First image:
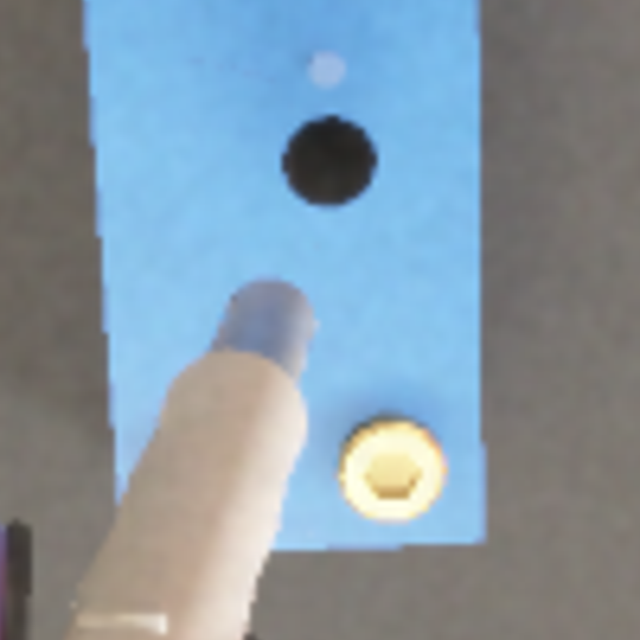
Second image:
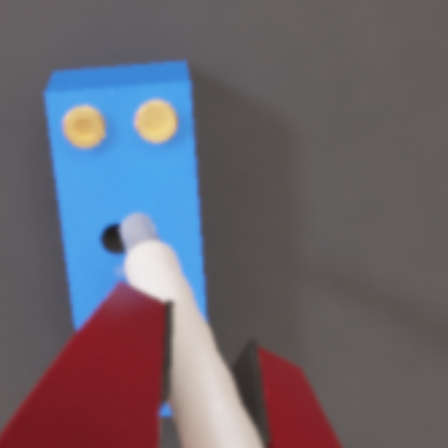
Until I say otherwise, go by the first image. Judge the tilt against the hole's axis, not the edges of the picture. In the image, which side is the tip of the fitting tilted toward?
Right
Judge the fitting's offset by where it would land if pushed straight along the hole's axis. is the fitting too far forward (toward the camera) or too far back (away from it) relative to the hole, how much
too far back, 5 mm
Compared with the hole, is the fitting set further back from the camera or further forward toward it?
Further back
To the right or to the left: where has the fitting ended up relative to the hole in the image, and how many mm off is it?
To the left, 4 mm
